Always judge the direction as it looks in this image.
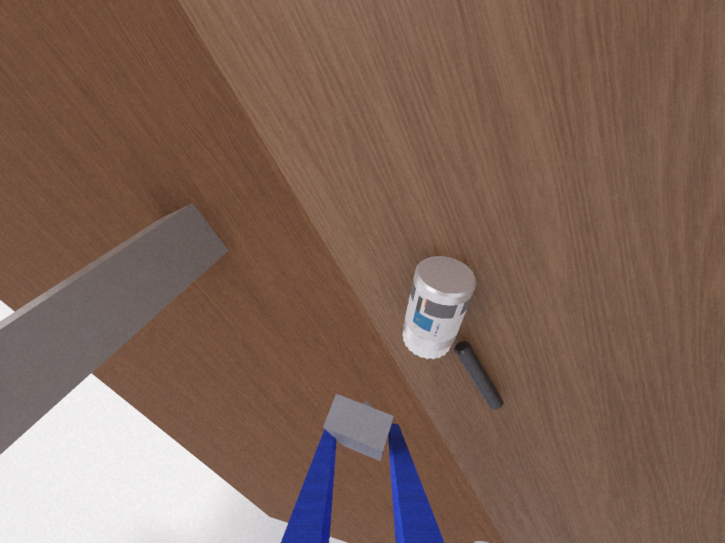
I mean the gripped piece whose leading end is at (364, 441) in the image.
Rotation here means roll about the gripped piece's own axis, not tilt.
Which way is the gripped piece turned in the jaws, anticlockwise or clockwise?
clockwise
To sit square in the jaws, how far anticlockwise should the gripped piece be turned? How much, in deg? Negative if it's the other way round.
21
